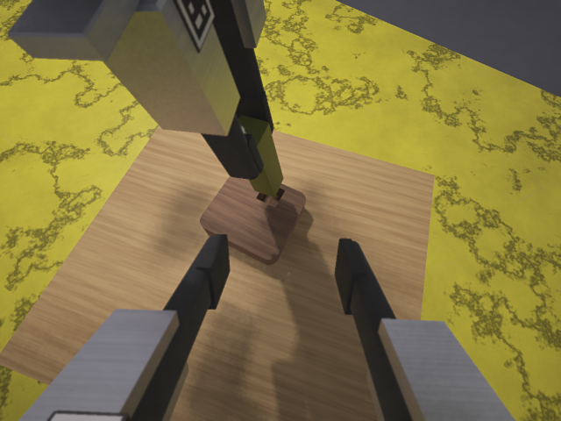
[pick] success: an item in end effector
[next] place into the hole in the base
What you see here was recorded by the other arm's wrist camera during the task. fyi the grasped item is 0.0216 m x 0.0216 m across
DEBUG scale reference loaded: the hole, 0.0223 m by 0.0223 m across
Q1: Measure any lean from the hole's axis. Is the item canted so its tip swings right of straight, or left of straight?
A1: Right
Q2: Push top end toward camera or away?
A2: away
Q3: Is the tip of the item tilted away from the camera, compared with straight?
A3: Yes
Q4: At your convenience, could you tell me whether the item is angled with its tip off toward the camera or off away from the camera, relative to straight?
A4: Away
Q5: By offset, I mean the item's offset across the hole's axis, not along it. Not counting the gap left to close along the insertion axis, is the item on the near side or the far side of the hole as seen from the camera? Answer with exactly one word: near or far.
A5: near
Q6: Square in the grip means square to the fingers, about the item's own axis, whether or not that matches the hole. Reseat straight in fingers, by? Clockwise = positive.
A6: -11°
